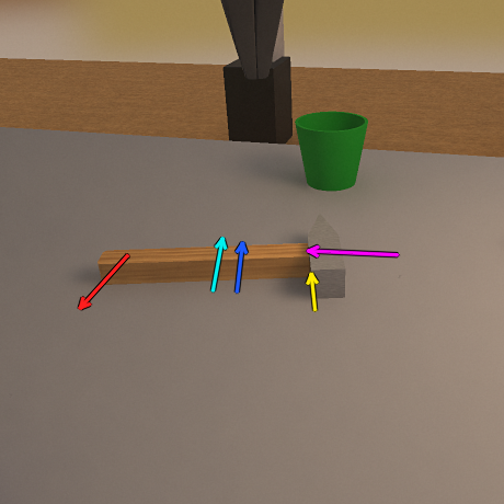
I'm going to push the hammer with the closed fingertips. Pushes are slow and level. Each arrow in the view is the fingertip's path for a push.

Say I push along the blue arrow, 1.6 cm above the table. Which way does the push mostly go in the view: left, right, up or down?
up

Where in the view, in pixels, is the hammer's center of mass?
(312, 258)

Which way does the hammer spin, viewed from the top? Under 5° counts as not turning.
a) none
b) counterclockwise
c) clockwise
c
